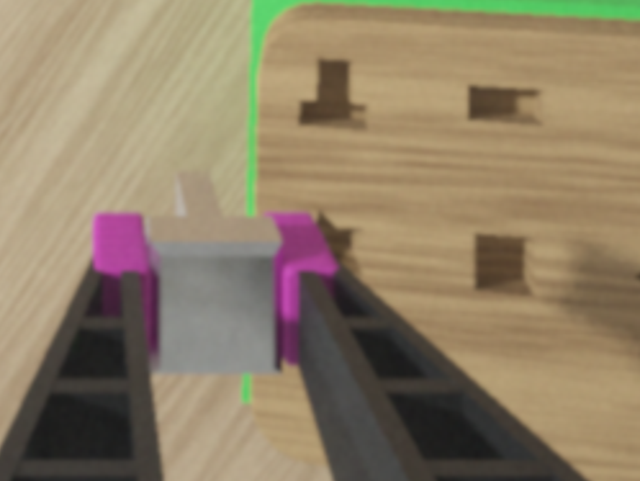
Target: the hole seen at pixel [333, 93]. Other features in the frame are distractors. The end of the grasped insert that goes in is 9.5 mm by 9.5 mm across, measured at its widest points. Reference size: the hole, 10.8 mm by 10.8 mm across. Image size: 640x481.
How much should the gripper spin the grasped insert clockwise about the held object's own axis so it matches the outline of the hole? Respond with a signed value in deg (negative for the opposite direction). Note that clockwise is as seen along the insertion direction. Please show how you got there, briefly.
Across its tip, its midline runs from (154, 208) to (230, 208)
Matched to the hole, that would run from (154, 207) to (230, 210)
So it's rolled about 2° counterclockwise
Final answer: 2
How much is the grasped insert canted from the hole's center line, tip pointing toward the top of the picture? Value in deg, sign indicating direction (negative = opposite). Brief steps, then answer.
Tip at (192, 208)
20 mm back along its center line: (209, 279)
If it were straight, that would be at (175, 264)
The difference has a component of 13.5 px toward the bottom of the picture
At about 9.66 px/mm, that's 13.5 / 9.66 = 1.4 mm
Its back end leans asin(1.4 / 20) = 4° that way, so its tip points toward the top of the picture
Final answer: 4
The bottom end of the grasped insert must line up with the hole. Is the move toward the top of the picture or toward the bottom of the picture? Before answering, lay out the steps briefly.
Tip at (192, 208), hole at (333, 93)
Gap along the axis ≈ 45.8 mm
Pushed straight in, it lands at (217, 124)
Its miss has a component of 35.8 px toward the bottom of the picture
Scale that way ≈ 6.34 px/mm
Offset = 35.8 / 6.34 = 5.6 mm
Final answer: up
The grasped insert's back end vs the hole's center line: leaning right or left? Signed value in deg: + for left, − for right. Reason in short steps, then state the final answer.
Tip at (192, 208)
20 mm back along its center line: (209, 279)
If it were straight, that would be at (175, 264)
The difference has a component of 33.3 px right
At about 9.42 px/mm, that's 33.3 / 9.42 = 3.5 mm
Its back end leans asin(3.5 / 20) = 10° that way, so its tip points left
Final answer: -10
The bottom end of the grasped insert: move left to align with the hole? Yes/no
no
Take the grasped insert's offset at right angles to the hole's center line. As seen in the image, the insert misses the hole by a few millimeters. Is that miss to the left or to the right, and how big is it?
To the left, 18.5 mm
